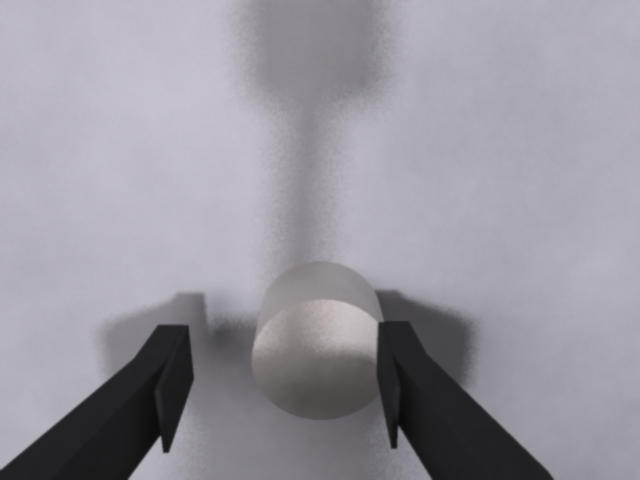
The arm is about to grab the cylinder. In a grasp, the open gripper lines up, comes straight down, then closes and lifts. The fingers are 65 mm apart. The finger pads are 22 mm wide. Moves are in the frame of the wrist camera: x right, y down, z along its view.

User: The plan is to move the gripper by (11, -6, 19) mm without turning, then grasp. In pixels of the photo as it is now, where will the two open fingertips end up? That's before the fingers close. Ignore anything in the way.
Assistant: (231, 326) and (399, 323)

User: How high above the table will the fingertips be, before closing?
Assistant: 17 mm

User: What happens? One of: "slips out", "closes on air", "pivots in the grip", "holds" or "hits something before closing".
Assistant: holds

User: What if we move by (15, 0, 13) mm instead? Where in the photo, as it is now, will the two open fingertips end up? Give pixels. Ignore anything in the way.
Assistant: (239, 344) and (412, 341)

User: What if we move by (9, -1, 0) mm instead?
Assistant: (218, 348) and (404, 345)
